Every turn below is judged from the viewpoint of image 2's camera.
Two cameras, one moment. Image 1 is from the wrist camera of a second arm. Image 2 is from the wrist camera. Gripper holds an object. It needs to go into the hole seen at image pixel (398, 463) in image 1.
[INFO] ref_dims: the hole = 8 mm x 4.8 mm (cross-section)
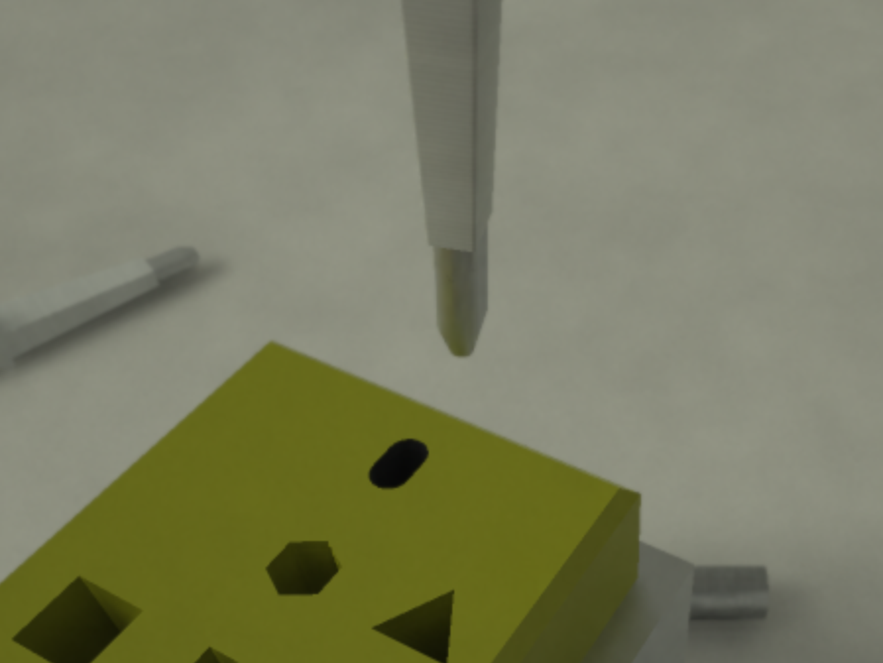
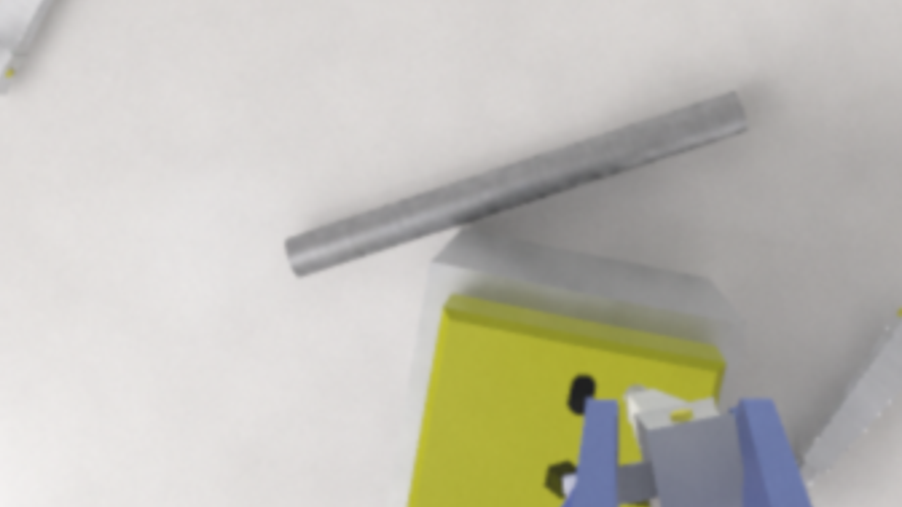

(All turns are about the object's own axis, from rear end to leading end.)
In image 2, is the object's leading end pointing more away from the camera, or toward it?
away
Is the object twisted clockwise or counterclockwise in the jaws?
counterclockwise
